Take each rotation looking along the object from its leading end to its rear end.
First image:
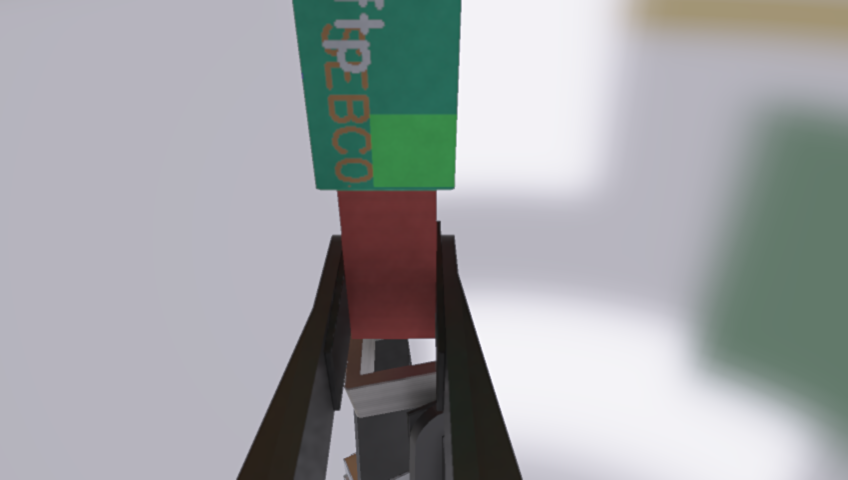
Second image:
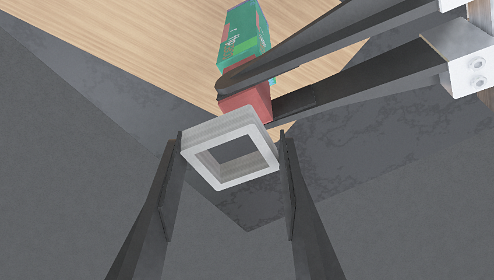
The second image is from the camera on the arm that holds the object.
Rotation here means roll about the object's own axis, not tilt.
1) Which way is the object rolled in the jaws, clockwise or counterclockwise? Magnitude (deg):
clockwise, 23.1°
